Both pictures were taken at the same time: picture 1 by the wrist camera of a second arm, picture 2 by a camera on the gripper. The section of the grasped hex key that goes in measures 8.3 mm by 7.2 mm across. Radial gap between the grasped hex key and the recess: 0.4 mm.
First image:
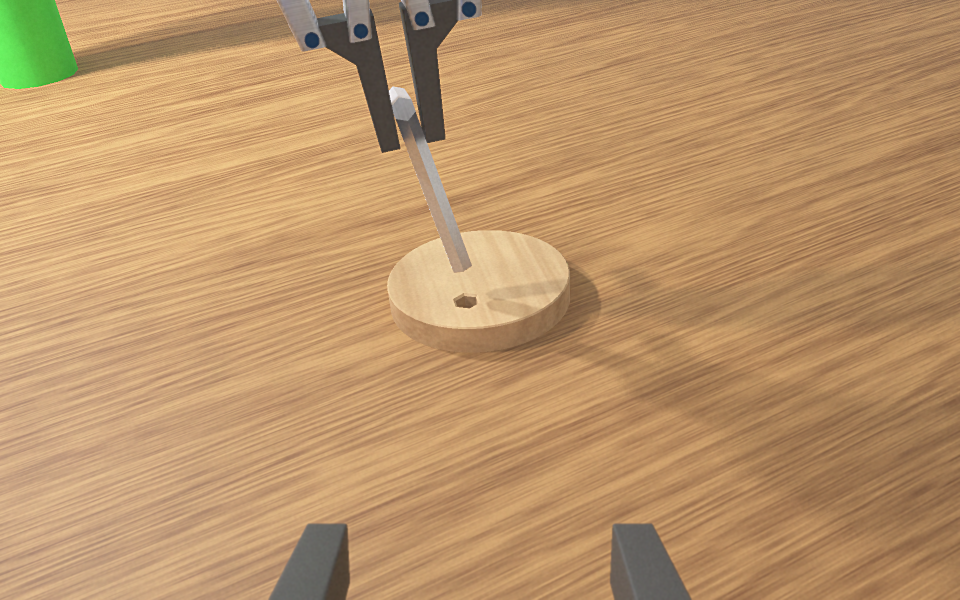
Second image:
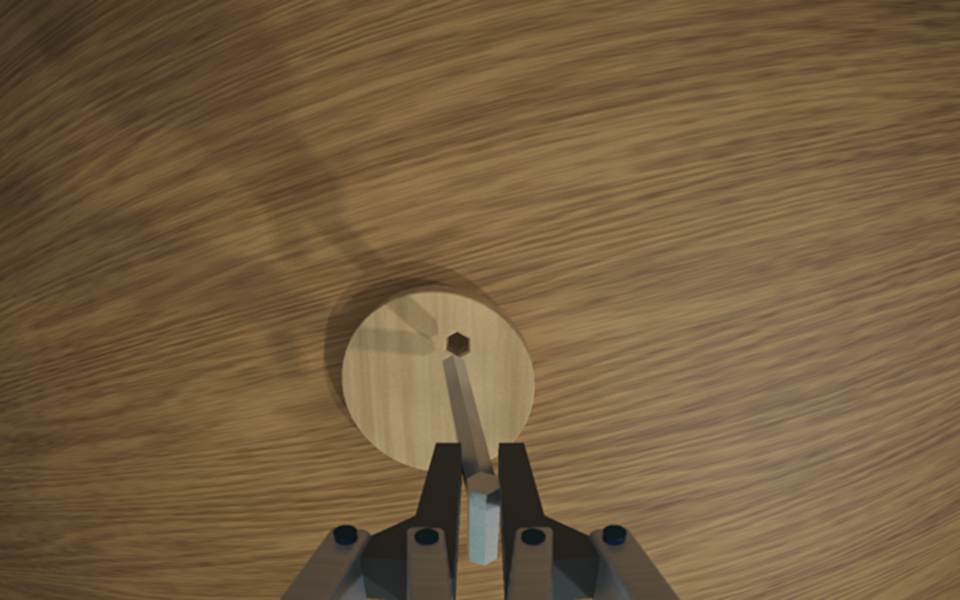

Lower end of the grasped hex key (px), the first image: (462, 268)
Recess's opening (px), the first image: (466, 300)
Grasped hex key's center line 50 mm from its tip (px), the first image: (415, 141)
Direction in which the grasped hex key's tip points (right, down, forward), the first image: [0.32, 0.86, 0.41]
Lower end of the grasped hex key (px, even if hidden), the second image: (453, 364)
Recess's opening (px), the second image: (456, 344)
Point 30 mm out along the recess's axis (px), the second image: (447, 375)
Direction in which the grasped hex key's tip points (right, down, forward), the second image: [-0.15, -0.40, 0.90]
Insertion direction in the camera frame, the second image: [0.06, -0.23, 0.97]
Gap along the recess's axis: 0.0123 m
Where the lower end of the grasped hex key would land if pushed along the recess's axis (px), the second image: (456, 353)
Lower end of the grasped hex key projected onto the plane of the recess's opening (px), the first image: (465, 296)
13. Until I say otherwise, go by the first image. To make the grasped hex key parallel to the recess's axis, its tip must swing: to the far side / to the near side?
Far side
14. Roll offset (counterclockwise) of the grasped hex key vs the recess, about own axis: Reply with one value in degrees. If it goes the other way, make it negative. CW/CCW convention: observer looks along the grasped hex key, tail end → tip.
0
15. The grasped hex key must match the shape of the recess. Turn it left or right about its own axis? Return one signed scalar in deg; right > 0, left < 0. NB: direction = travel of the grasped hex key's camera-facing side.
0
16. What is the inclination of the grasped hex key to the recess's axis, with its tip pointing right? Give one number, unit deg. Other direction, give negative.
14
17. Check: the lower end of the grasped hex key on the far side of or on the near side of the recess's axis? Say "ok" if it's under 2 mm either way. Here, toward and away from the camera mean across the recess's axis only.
Far side
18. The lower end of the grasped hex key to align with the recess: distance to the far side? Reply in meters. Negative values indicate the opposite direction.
-0.0031
